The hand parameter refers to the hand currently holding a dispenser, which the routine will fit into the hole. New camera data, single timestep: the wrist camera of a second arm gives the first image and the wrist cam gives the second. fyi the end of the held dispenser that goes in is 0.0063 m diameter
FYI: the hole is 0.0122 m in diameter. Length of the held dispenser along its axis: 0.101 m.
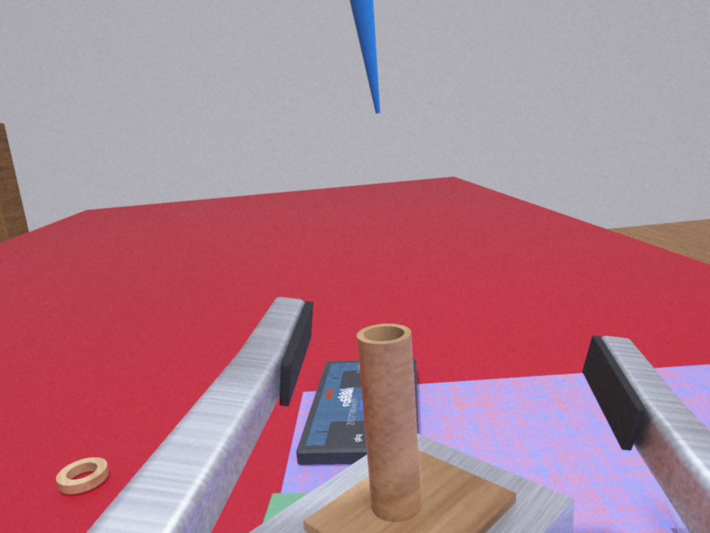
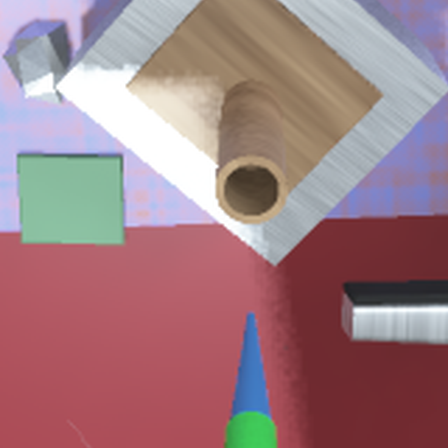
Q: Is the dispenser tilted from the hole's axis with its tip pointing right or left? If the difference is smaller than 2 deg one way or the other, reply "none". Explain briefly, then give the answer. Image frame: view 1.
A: Tip at (378, 113)
20 mm back along its center line: (366, 34)
If it were straight, that would be at (372, 33)
The difference has a component of 6.1 px left
At about 3.86 px/mm, that's 6.1 / 3.86 = 1.6 mm
Its back end leans asin(1.6 / 20) = 5° that way, so its tip points right
So: right
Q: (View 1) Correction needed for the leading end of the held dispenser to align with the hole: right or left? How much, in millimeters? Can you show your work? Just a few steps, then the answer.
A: Tip at (378, 113), hole at (383, 333)
Gap along the axis ≈ 62.8 mm
Pushed straight in, it lands at (393, 332)
Its miss has a component of 9.1 px right
Scale that way ≈ 3.38 px/mm
Offset = 9.1 / 3.38 = 2.7 mm
So: left, 2.7 mm
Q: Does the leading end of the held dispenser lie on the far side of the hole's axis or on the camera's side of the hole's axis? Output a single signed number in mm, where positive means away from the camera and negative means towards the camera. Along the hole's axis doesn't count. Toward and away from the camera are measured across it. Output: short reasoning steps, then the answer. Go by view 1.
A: View 1: tip at (378, 113), hole at (383, 333)
View 2: tip at (251, 315), hole at (251, 190)
Let g be the gap along the axis, d the offset away from view 1's camera, and s the offset to the right in view 1
s ≈ 2.7 mm
In view 1 it looks 58.4 mm out along the axis: 0.93 g + 0.36 d = 58.4
In view 2 it looks 0.0 mm across the axis (right is positive): -1.0 d - 0.03 s = 0.0
Solving: g = 62.8 mm, d = -0.1 mm
So: -0.1
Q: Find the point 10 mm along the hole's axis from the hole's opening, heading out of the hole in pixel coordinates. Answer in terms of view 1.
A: (381, 301)
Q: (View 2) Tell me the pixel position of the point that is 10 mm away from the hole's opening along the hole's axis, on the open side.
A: (251, 207)
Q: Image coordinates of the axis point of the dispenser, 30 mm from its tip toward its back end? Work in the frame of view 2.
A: (250, 430)
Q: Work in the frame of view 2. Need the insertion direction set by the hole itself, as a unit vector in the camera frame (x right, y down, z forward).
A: [-0.01, -0.34, 0.94]
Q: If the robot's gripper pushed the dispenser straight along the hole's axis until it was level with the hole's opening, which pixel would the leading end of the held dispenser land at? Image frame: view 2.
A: (251, 178)
